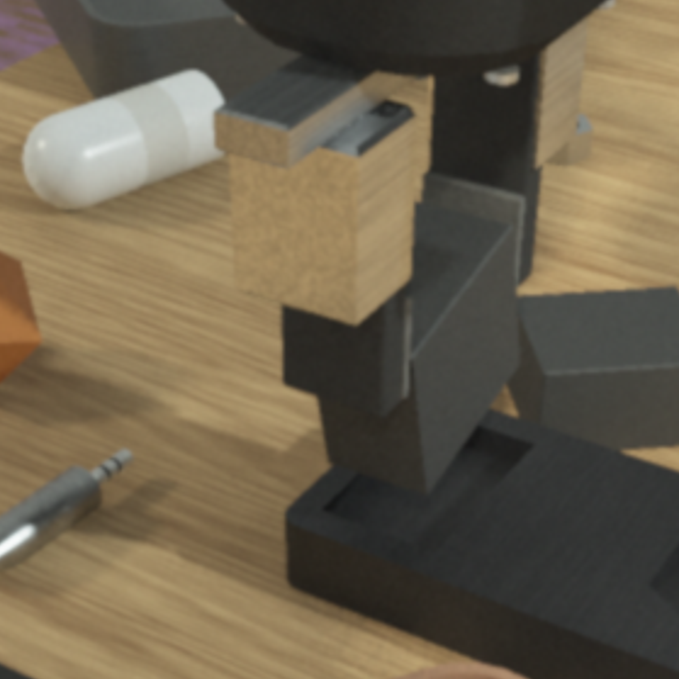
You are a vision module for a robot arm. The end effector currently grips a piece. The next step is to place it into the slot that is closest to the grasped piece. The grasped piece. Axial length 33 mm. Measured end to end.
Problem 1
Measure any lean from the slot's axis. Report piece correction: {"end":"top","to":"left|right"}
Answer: {"end":"top","to":"right"}
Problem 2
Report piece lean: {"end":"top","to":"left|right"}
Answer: {"end":"top","to":"left"}
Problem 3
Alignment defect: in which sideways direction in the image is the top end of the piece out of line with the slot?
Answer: Left
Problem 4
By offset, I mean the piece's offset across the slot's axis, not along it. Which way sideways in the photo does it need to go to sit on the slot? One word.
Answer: right
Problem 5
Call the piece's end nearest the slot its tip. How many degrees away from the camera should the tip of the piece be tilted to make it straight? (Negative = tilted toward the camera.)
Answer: -10.3°
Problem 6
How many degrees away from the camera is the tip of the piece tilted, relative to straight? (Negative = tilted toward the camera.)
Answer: 10.3°
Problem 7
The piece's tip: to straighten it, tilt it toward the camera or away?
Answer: Toward, by 10.3°.
